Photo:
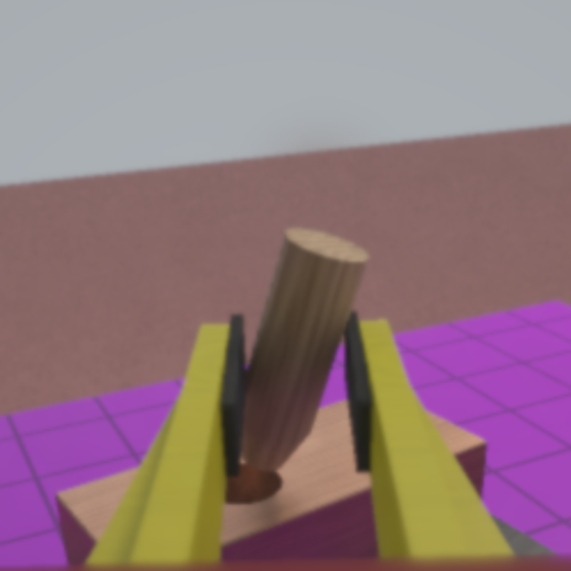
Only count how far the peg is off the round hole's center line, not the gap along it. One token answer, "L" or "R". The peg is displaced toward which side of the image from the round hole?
R
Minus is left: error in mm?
3.6 mm
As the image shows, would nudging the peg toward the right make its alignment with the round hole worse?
Yes
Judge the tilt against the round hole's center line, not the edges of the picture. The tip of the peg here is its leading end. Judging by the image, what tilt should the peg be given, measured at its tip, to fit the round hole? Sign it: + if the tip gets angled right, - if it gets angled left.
17°
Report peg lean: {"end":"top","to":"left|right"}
{"end":"top","to":"right"}
